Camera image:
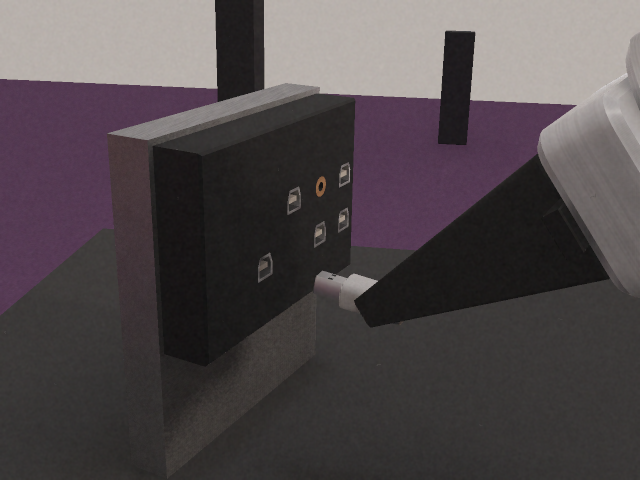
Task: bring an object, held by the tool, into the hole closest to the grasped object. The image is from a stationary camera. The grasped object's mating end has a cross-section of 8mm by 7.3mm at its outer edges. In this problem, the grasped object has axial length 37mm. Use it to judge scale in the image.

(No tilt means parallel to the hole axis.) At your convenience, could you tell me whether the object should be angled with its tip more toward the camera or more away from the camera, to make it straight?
Away

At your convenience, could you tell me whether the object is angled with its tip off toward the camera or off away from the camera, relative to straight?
Toward

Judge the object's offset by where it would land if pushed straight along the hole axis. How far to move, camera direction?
2.1 mm away from the camera.

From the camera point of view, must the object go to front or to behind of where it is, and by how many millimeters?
To behind, 2.1 mm

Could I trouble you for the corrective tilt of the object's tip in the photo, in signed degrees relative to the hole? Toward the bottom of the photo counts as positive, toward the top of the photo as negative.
+4°

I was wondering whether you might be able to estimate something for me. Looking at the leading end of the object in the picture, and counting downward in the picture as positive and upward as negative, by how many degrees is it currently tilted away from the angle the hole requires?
-4°

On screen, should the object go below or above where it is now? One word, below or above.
above
